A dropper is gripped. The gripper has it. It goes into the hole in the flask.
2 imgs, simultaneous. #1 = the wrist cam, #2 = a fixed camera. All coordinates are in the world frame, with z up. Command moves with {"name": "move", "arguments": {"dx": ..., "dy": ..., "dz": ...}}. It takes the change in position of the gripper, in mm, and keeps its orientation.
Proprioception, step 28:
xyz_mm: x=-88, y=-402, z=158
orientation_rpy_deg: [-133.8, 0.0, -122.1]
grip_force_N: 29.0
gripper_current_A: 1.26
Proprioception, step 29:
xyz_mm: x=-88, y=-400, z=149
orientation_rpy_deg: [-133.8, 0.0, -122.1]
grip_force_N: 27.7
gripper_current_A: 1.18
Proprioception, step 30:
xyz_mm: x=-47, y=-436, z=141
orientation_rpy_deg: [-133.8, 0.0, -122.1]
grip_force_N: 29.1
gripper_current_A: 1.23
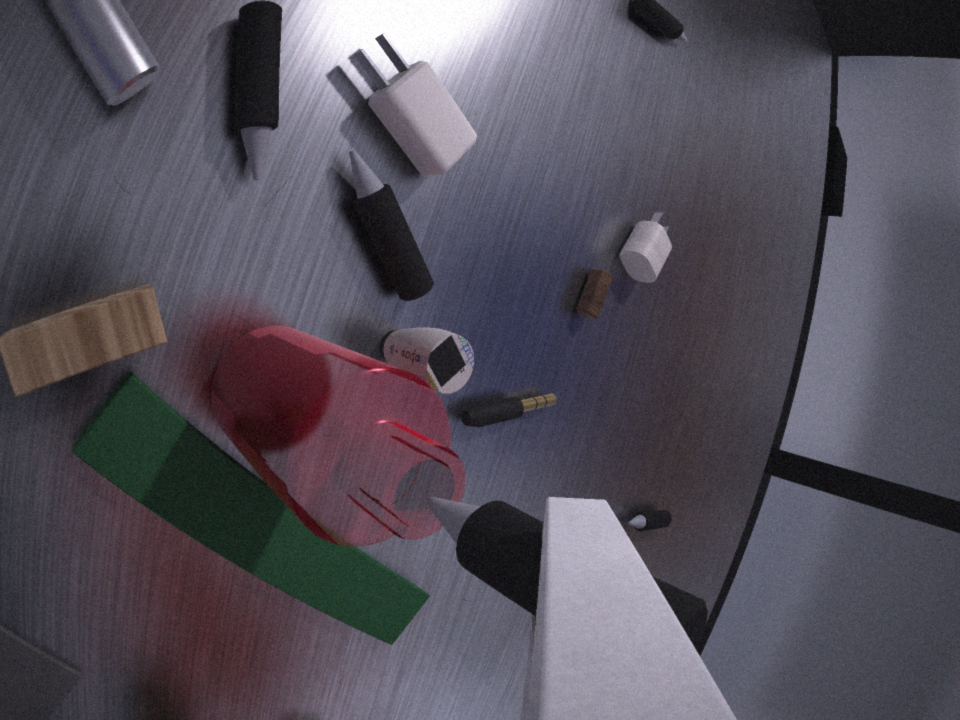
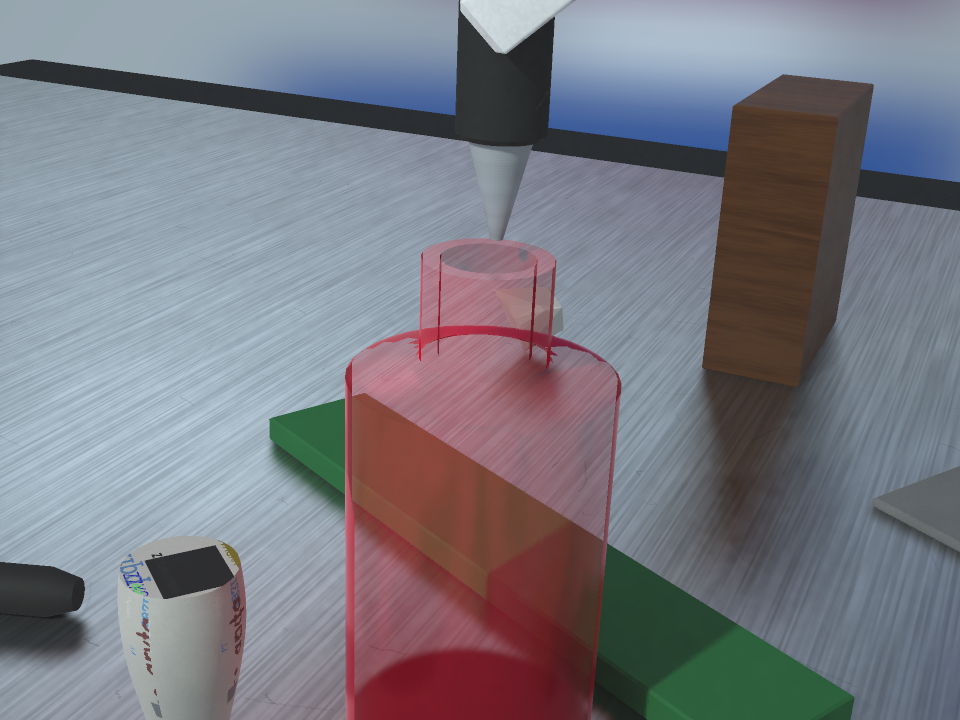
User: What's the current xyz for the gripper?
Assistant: x=-47, y=-436, z=141
